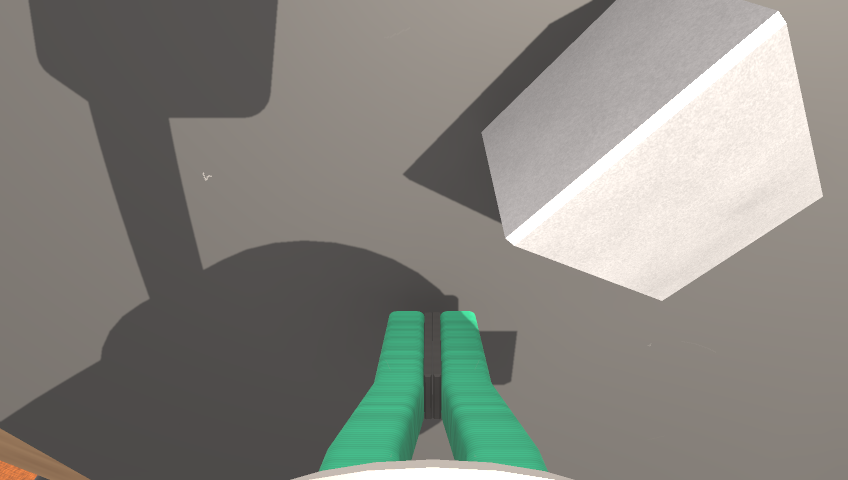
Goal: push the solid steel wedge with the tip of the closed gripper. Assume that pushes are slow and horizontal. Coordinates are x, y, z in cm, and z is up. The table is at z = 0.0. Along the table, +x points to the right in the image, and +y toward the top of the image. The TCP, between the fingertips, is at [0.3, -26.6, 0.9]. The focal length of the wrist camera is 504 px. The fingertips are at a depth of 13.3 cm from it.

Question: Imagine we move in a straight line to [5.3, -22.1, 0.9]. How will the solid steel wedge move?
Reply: It slides, and turns counterclockwise by about 40° (seen from above).

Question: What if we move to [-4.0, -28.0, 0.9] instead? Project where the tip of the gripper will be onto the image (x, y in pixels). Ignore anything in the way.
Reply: [278, 367]

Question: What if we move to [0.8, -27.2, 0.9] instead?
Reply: [452, 350]

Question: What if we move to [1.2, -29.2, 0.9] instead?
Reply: [461, 399]
